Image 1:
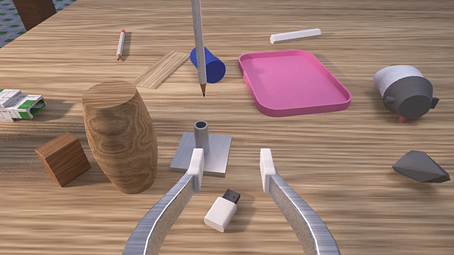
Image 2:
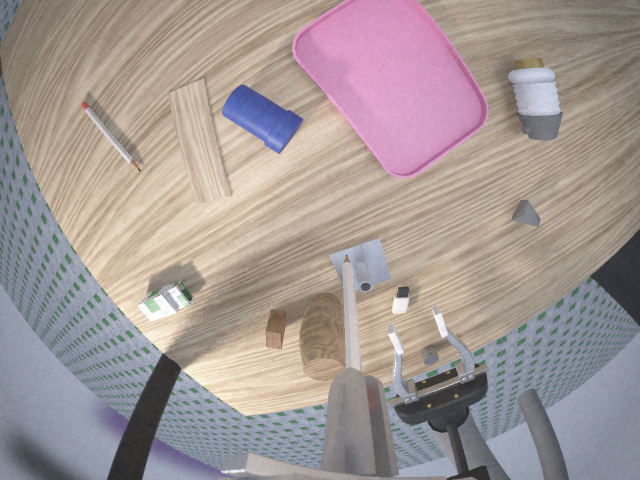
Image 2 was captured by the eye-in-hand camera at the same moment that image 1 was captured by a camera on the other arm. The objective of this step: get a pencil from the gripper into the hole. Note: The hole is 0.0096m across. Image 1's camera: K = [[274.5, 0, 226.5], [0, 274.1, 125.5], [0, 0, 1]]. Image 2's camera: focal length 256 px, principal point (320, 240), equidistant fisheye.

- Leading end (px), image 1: (204, 96)
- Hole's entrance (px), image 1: (200, 124)
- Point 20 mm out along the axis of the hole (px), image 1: (199, 106)
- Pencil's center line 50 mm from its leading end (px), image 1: (200, 50)
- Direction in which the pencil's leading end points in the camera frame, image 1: [0.02, 0.78, 0.63]
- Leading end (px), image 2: (346, 254)
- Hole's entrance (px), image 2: (365, 286)
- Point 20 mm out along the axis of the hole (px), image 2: (368, 300)
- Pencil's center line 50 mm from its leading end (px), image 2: (349, 292)
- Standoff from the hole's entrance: 4 mm
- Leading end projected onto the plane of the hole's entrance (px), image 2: (346, 252)
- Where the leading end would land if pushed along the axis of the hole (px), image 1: (204, 100)

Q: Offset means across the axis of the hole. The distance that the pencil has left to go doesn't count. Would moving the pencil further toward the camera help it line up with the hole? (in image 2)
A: No

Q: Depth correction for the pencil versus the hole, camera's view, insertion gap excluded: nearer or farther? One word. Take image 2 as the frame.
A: farther

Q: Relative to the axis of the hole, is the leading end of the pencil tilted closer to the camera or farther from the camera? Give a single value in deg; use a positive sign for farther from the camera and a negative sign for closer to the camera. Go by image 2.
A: 0

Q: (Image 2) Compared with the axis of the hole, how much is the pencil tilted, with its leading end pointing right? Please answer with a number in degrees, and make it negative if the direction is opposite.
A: +1
